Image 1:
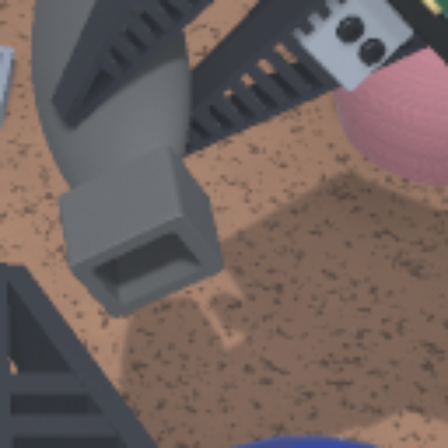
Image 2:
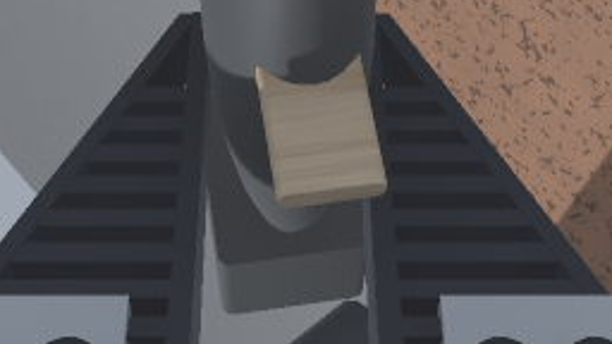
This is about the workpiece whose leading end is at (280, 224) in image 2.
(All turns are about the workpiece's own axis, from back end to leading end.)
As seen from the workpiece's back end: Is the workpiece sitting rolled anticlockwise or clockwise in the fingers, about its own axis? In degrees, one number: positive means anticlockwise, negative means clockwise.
9
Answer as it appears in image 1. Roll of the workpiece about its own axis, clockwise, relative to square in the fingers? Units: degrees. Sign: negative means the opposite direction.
9
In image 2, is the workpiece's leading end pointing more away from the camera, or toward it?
Away
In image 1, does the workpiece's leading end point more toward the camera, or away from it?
Toward
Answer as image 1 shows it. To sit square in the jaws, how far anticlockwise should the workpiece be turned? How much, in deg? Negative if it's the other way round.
9
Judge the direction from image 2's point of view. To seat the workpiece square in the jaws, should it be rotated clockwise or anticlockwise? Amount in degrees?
Clockwise, 9°
